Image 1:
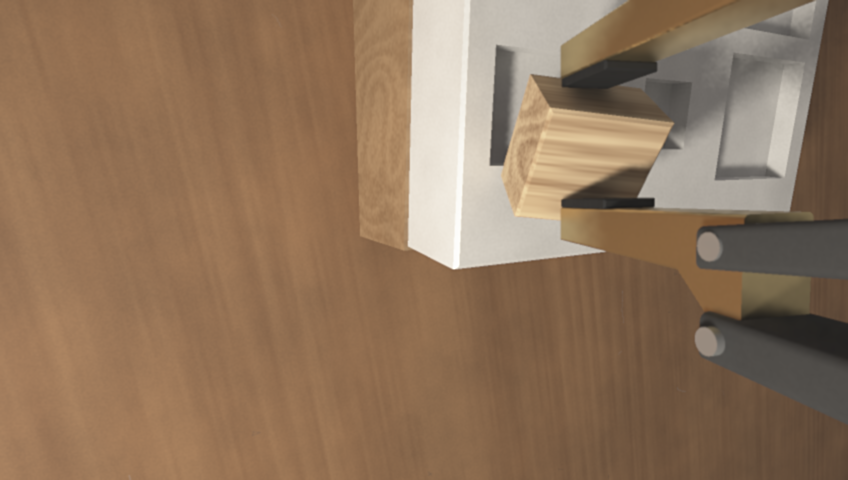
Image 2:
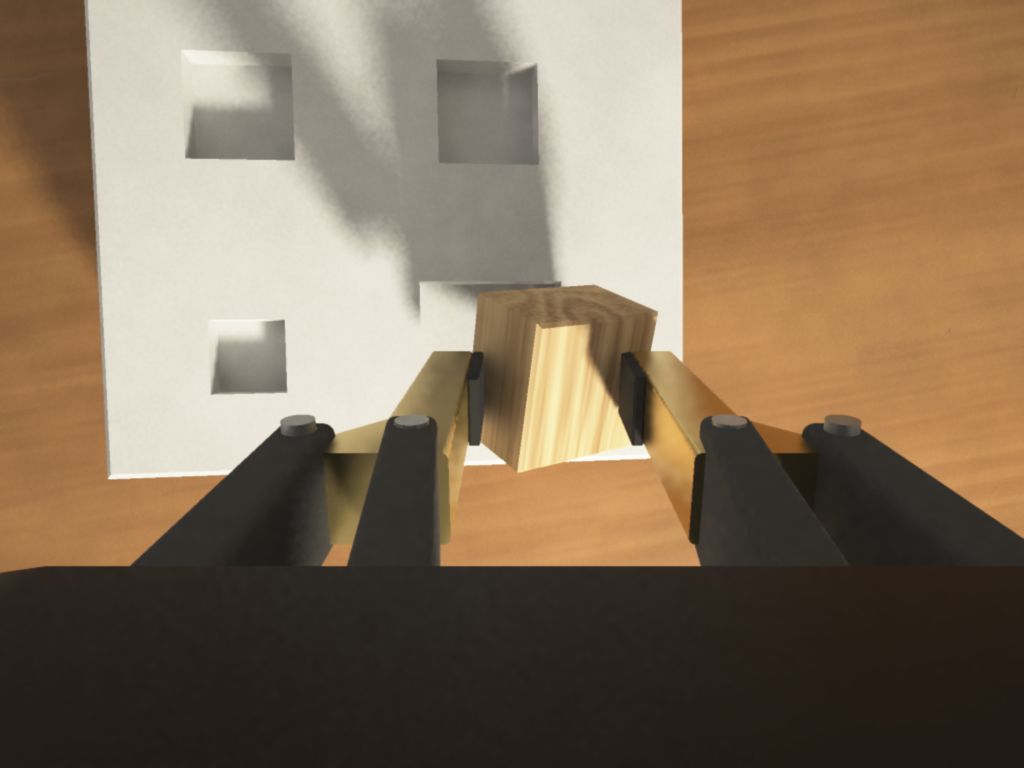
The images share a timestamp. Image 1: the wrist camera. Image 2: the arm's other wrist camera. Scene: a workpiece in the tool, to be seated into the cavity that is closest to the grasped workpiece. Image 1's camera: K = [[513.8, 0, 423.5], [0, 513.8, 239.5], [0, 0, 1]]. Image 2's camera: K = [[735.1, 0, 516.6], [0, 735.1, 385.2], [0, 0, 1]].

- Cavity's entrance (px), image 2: [492, 352]
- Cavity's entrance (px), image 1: [538, 109]
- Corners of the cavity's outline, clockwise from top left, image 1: [495, 44], [586, 54], [576, 164], [489, 166]
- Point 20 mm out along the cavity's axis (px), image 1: [587, 107]
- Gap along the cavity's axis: 13.2 mm
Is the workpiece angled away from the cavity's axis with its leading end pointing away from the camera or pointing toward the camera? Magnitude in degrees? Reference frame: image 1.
Away, 23°
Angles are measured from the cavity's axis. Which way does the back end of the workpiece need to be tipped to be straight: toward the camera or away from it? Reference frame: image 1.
The back end needs to be tipped away from the camera.
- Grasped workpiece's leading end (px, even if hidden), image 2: [528, 354]
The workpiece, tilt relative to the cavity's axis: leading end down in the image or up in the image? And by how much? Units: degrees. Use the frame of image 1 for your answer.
Up, 26°
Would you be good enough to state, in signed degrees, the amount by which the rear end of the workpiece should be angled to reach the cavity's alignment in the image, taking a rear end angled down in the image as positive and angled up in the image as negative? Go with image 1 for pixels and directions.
-26°
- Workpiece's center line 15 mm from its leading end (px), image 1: [582, 160]
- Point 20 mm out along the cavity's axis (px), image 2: [502, 353]
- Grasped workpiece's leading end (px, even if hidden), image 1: [566, 132]
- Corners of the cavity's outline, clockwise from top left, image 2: [419, 281], [561, 281], [563, 420], [423, 425]
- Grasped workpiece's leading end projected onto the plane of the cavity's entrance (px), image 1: [536, 131]
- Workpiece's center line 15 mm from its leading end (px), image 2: [570, 379]
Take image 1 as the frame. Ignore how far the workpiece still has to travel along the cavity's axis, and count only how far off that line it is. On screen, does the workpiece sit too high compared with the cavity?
No
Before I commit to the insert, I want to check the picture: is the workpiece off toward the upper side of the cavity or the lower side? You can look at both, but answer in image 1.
It's off toward the lower side in the picture.
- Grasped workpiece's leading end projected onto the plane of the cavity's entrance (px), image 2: [520, 353]
